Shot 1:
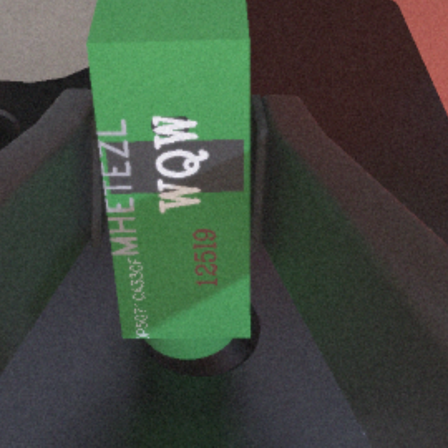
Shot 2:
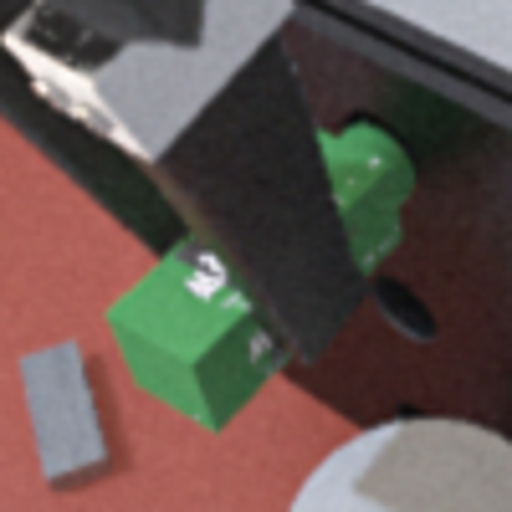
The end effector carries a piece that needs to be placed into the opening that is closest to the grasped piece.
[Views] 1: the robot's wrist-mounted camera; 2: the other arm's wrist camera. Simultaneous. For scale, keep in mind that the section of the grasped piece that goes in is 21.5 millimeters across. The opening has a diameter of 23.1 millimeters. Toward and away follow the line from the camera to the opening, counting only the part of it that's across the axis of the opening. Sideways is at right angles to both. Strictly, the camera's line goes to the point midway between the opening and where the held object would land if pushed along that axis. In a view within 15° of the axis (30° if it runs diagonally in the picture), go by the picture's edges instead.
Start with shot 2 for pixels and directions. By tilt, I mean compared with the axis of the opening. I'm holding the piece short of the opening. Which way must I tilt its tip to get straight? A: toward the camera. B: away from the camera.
A

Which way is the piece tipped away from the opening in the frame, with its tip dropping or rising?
rising

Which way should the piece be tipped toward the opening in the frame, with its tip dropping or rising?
dropping

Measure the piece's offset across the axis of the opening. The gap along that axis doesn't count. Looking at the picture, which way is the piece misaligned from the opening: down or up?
Down

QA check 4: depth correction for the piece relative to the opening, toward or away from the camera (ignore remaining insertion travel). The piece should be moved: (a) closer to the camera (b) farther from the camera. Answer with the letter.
b

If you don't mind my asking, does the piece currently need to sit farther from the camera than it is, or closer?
farther
